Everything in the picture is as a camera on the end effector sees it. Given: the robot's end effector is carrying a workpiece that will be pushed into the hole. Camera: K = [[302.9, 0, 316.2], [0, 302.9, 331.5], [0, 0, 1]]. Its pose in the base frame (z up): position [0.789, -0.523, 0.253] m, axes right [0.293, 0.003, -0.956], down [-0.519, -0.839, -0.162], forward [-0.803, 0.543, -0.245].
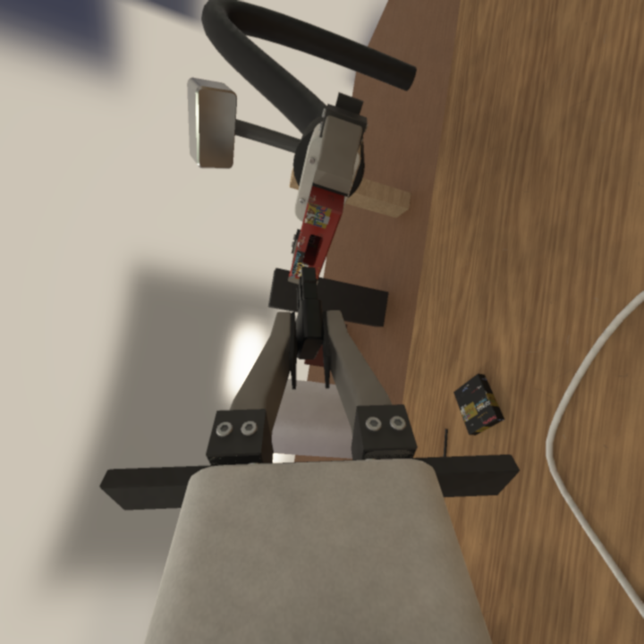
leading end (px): (305, 278)
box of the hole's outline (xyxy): [301, 233, 323, 266]
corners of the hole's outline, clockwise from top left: (310, 233), (323, 237), (314, 266), (301, 263)
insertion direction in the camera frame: [0.13, -0.81, 0.57]
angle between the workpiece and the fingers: 23°
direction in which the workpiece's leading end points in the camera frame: [-0.07, -0.89, 0.45]
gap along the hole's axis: 2.86 cm
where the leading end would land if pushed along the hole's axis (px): (312, 246)
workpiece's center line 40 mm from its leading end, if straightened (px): (293, 335)
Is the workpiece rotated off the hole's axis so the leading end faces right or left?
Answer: left
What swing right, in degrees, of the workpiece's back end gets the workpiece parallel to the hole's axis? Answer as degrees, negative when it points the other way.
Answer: -13
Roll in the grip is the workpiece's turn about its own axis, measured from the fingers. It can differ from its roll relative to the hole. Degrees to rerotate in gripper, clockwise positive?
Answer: -10°
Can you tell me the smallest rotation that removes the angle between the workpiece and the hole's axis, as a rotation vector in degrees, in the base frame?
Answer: [-13, 1, 5]
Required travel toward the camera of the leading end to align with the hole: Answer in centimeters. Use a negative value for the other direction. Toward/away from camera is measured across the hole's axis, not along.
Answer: -0.35
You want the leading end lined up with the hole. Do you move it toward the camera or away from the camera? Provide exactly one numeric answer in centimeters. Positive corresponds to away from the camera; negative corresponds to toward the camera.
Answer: 0.35
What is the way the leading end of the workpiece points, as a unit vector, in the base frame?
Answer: [0.09, 0.99, 0.10]
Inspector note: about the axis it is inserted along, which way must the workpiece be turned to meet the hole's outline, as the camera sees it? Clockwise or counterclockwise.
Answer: clockwise
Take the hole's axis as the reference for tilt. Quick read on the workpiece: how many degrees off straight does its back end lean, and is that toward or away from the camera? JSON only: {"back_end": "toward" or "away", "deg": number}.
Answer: {"back_end": "away", "deg": 7}
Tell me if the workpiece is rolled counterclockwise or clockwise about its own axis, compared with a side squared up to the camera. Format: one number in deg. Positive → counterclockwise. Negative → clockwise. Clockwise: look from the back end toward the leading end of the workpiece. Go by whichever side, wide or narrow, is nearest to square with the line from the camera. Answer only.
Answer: -11
